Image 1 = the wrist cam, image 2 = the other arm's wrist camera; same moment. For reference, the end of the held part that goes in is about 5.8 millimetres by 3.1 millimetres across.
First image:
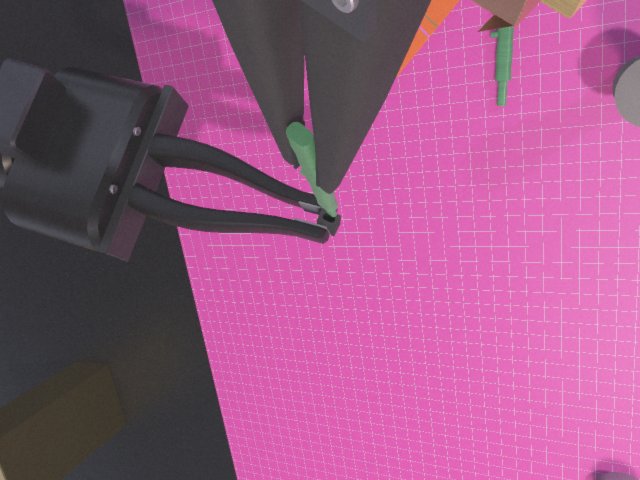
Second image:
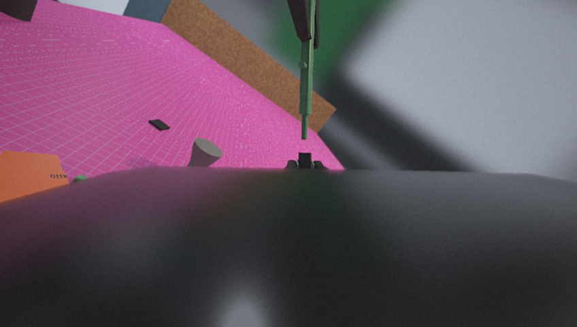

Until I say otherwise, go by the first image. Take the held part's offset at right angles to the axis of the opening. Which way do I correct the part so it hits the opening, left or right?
left

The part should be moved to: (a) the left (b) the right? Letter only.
a

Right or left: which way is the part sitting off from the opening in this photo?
right

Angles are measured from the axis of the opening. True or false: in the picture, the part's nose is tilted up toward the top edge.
False

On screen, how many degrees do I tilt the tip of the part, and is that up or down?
3.4°, up

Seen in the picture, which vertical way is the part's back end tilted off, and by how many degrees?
Up, 3.4°

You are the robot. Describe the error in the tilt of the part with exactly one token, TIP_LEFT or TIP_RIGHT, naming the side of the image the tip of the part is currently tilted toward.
TIP_RIGHT

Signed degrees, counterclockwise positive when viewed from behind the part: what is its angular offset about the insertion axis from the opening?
-13.9

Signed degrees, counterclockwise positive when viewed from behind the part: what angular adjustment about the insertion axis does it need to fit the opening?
+13.9
